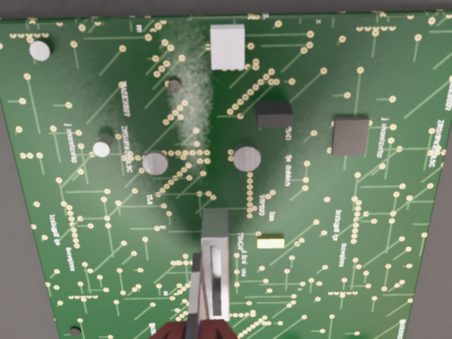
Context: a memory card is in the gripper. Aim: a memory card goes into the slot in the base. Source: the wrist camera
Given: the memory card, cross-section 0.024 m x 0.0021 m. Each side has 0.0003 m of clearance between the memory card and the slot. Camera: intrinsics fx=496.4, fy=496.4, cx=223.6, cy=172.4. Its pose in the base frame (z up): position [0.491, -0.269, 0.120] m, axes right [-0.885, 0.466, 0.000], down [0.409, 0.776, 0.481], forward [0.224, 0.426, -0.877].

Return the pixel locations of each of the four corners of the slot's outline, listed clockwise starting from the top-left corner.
[209, 245], [220, 245], [222, 316], [212, 316]

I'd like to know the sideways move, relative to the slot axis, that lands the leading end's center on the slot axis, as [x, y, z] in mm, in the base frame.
[-4.2, 0.2, 0.0]

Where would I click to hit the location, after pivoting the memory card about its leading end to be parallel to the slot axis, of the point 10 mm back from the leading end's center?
[200, 315]

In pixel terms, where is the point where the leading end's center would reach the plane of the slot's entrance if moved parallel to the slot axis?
[202, 287]

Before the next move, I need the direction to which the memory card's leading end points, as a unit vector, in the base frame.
[0.00, 0.00, -1.00]

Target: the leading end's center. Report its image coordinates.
[202, 287]

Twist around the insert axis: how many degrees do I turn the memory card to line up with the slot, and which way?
4°, clockwise

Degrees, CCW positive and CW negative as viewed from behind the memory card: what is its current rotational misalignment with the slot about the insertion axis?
4°

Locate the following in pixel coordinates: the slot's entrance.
[216, 282]

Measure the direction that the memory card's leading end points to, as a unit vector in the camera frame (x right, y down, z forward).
[0.00, -0.48, 0.88]

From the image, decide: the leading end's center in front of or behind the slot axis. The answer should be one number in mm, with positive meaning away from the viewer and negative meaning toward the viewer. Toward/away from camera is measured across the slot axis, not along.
1.9

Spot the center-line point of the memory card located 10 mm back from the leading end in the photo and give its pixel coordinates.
[200, 315]
